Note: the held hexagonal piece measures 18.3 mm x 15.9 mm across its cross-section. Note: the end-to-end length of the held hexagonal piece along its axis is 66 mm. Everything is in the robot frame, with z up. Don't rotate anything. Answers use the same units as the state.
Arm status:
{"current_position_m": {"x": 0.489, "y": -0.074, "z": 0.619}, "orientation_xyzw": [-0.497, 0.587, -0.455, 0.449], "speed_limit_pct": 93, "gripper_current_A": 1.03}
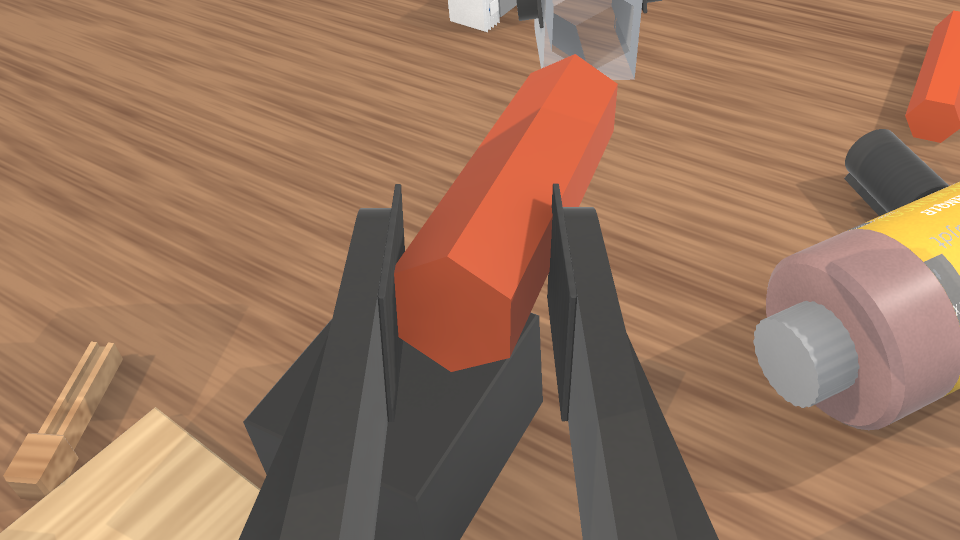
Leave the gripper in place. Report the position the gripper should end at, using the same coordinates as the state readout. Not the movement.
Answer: {"x": 0.489, "y": -0.074, "z": 0.619}
